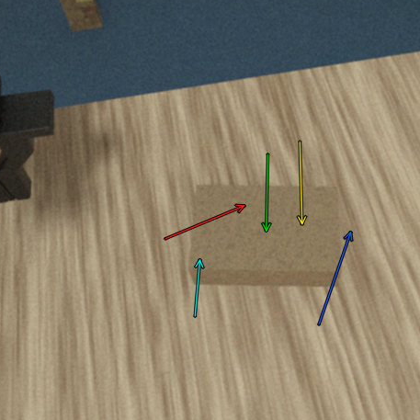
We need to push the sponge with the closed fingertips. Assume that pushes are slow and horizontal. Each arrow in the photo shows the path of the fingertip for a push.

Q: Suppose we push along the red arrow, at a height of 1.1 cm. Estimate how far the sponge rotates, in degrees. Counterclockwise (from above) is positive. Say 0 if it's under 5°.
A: -26
